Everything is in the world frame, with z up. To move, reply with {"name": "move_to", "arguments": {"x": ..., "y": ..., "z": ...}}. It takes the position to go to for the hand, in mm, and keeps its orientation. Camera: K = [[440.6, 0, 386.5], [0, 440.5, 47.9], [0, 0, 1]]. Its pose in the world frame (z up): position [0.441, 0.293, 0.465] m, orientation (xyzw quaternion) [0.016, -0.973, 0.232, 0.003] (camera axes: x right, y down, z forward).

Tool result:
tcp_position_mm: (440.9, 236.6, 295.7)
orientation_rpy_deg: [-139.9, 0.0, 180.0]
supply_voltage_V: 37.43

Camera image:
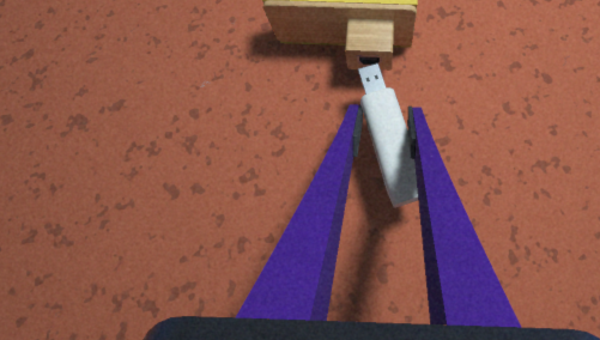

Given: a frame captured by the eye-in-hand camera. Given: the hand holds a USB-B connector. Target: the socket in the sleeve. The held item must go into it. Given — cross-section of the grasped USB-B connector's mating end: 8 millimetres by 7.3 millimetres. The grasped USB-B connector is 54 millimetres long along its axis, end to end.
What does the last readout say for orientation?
[-139.9, 0.0, 180.0]

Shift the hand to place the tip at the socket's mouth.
{"name": "move_to", "arguments": {"x": 440.8, "y": 230.5, "z": 291.2}}
